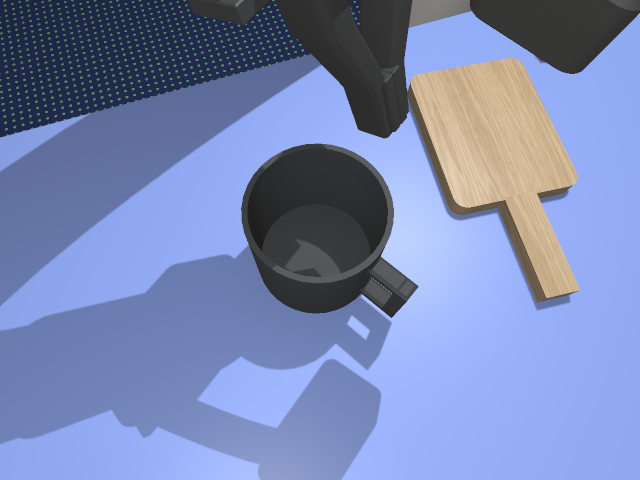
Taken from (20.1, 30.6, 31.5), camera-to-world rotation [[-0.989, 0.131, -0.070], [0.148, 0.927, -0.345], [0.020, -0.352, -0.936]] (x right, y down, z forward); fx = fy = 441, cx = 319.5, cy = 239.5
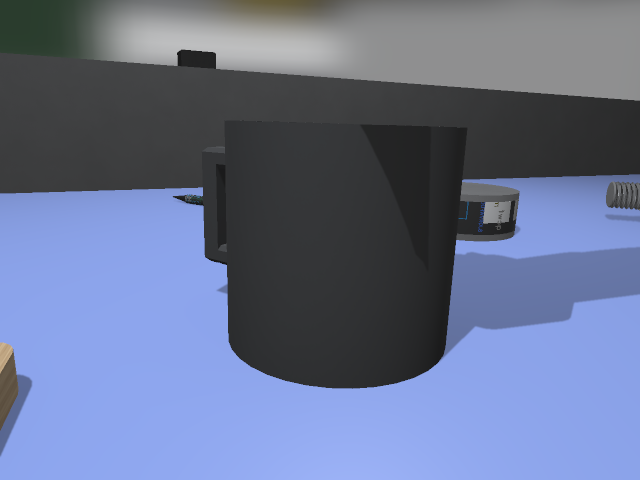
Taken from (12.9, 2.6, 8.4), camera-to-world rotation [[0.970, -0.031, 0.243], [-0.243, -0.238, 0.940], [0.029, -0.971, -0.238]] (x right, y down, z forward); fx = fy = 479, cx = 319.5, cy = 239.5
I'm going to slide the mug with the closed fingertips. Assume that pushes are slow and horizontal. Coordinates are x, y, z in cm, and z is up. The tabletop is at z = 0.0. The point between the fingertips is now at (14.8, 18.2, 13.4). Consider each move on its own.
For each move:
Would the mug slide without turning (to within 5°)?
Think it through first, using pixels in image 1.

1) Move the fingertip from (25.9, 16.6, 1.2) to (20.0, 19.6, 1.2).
Center of mass: (323, 244)
Path: (207, 219) to (291, 246)
Looking along the push, its line passes 0.1 cm right of the center of mass.
That leaves almost no lever to turn it.
Answer: Yes.

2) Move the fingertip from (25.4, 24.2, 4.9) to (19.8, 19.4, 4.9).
Center of mass: (323, 244)
Path: (209, 307) to (291, 222)
Looking along the push, its line passes 2.2 cm left of the center of mass.
Pushing on the left turns it clockwise.
Answer: No.

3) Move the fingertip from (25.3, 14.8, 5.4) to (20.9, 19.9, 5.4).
Center of mass: (323, 244)
Path: (200, 167) to (275, 229)
Looking along the push, its line passes 1.8 cm right of the center of mass.
Pushing on the right turns it counterclockwise.
Answer: No.

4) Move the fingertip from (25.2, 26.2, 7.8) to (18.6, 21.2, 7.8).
Center of mass: (323, 244)
Path: (204, 333) to (313, 229)
The line of the push goes through the center of mass.
That leaves almost no lever to turn it.
Answer: Yes.

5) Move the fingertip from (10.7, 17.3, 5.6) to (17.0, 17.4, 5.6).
Center of mass: (323, 244)
Path: (422, 172) to (329, 186)
Looking along the push, its line passes 3.2 cm right of the center of mass.
Pushing on the right turns it counterclockwise.
Answer: No.
